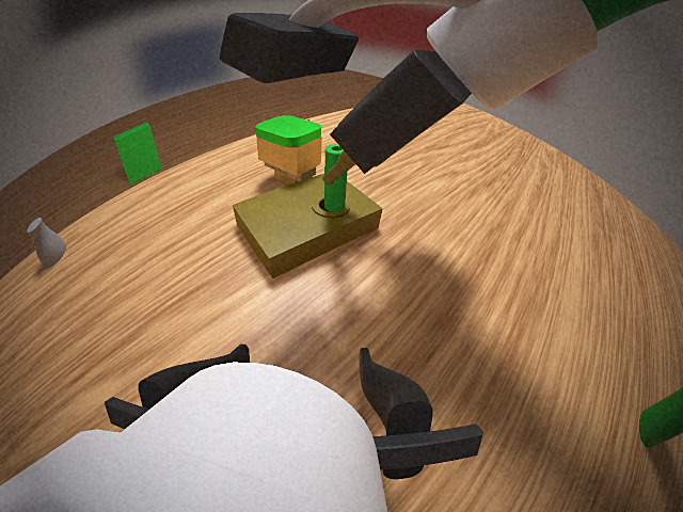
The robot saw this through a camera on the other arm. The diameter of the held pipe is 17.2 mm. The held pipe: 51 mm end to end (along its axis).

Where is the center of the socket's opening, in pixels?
(330, 204)

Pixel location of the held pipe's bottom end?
(334, 205)

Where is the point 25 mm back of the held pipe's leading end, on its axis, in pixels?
(335, 179)

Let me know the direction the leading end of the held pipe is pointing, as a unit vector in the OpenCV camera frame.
[-0.05, 0.69, 0.72]

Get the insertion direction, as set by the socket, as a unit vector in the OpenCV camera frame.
[-0.08, 0.68, 0.73]

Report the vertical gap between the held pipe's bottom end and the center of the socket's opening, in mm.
0.4

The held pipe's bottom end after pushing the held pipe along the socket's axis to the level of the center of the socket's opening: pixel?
(334, 205)

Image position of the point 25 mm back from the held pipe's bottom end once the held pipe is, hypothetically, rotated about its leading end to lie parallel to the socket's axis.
(336, 179)

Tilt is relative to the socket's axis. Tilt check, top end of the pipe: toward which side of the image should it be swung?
Right
